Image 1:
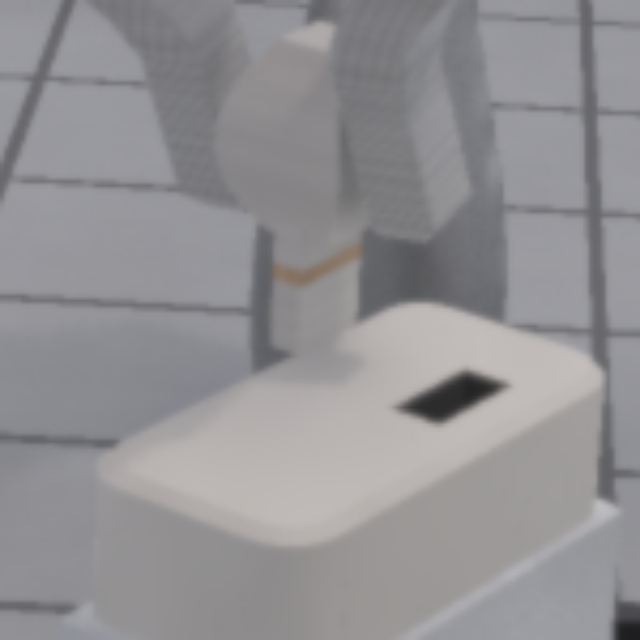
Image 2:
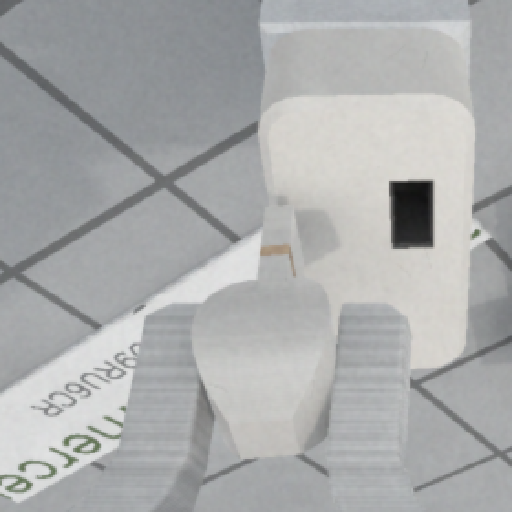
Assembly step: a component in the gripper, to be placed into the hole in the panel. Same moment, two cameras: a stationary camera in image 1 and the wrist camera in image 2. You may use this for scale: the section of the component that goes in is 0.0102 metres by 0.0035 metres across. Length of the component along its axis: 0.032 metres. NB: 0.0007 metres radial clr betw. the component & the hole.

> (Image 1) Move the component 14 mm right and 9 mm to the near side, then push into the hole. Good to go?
Not yet. Turn the component 2 degrees clockwise, as seen from its tail end. Then make that move, and guide it straight in.

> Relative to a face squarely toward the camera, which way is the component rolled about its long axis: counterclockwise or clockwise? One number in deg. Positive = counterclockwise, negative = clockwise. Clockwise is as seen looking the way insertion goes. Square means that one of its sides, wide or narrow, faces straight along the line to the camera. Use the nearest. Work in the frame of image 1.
-34
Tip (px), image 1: x=313, y=335
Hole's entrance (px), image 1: x=452, y=396
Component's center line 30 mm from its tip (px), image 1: x=326, y=55
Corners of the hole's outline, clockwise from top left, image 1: x=397, y=408, x=466, y=371, x=506, y=385, x=438, y=422
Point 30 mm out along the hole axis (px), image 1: x=470, y=112
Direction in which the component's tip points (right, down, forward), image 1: [-0.06, 0.92, 0.38]
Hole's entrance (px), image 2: x=412, y=215
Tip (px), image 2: x=285, y=232
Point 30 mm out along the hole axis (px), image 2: x=421, y=398
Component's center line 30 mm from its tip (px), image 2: x=267, y=424
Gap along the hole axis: 2 mm
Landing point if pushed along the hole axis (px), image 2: x=286, y=223
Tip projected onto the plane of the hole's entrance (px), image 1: x=313, y=351
